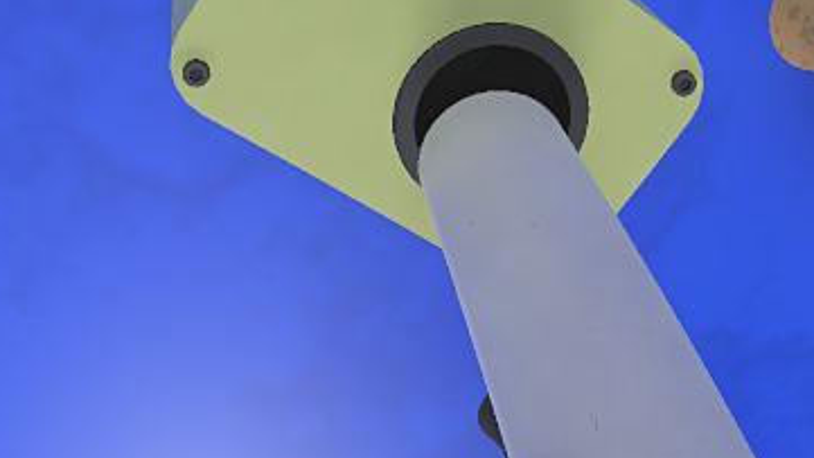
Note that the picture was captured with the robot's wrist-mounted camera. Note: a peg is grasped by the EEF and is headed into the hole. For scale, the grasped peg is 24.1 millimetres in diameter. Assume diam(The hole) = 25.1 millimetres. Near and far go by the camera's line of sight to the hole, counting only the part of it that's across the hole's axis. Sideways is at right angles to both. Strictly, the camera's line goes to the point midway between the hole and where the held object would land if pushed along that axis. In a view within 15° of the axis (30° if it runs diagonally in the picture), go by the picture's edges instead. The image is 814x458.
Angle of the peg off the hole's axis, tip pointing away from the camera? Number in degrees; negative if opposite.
0.9
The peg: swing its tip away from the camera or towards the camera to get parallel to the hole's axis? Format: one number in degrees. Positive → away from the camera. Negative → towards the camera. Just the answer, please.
-0.9
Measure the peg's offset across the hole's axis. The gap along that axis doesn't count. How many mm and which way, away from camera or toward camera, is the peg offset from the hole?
6.2 mm away from the camera.
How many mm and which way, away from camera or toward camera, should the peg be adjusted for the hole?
6.2 mm toward the camera.
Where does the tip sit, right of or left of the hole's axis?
Left
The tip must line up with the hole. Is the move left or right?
Right
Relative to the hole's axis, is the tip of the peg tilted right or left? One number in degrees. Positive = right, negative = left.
1.0
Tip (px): (494,162)
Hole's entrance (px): (493,121)
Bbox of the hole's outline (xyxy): [414, 45, 570, 193]
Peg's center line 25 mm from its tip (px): (528,237)
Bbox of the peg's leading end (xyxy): [418, 91, 567, 230]
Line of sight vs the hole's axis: 26.2°
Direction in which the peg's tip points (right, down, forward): [0.02, -0.53, 0.85]
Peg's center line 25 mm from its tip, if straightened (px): (532,237)
